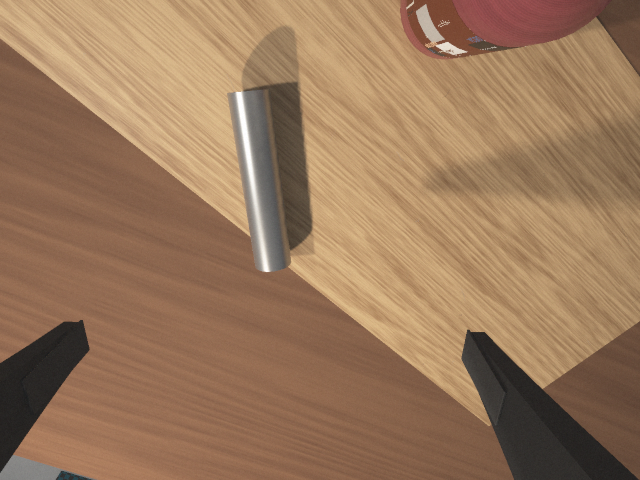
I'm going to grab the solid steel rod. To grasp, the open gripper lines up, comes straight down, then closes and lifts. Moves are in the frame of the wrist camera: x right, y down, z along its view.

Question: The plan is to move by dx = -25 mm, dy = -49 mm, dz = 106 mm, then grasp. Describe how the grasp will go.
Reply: It's held firmly, and lifts cleanly.

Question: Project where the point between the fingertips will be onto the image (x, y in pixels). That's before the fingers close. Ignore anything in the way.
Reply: (252, 202)

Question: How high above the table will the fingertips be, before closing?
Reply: 7 mm
